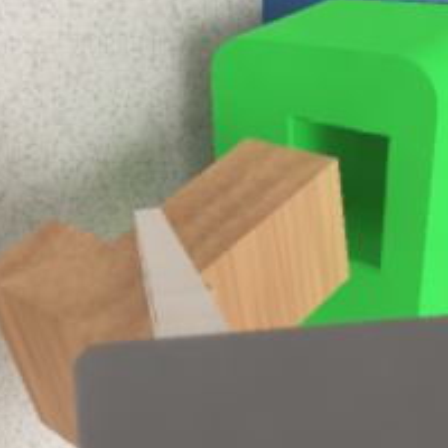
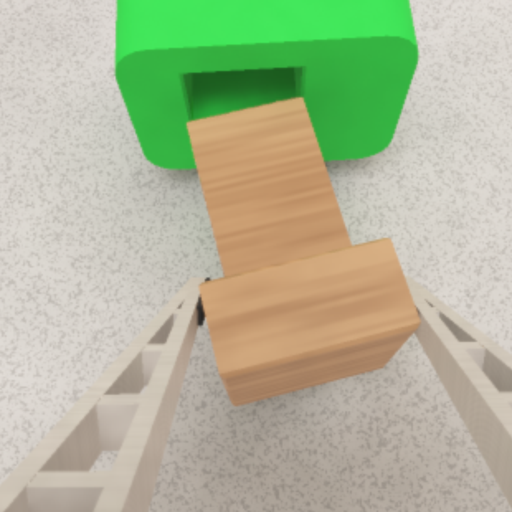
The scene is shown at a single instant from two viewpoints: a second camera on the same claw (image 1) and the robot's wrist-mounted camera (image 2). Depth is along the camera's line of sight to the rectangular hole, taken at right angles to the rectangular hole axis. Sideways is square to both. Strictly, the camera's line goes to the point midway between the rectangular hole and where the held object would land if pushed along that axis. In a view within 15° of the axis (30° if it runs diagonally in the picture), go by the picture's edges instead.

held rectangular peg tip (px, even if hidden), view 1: (301, 205)
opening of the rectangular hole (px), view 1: (334, 194)
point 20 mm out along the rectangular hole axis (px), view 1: (282, 225)
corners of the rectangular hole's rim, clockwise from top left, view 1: (291, 119), (386, 138), (377, 270), (290, 242)
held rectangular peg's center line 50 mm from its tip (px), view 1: (159, 325)
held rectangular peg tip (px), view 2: (245, 131)
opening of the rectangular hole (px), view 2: (244, 100)
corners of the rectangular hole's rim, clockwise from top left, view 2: (182, 75), (302, 68), (299, 121), (193, 127)
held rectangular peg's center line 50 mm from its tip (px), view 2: (289, 282)
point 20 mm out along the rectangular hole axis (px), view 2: (248, 157)
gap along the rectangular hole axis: 9.4 mm
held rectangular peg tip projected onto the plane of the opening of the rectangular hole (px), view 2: (244, 105)
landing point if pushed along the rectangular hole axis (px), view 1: (325, 191)
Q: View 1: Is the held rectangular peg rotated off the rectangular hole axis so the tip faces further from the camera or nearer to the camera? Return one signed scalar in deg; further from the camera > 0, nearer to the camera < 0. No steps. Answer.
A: -7
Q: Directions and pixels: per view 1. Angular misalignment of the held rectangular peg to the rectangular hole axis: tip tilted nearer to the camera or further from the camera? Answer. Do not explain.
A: nearer
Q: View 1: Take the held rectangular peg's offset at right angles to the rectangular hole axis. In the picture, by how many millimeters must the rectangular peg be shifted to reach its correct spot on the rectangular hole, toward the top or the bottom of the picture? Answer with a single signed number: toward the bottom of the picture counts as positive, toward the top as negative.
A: +1.9 mm
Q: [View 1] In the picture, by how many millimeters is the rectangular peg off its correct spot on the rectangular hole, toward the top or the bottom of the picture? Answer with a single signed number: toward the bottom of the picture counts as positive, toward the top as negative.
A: -1.9 mm
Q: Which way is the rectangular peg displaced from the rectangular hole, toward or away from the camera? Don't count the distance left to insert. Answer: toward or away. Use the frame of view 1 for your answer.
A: away
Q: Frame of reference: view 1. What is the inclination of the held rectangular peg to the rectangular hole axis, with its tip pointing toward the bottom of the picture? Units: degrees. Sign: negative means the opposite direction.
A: -8
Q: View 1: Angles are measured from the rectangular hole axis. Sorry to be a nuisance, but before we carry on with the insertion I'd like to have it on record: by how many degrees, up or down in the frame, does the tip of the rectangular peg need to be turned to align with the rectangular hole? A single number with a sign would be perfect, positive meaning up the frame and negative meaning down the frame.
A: -8°
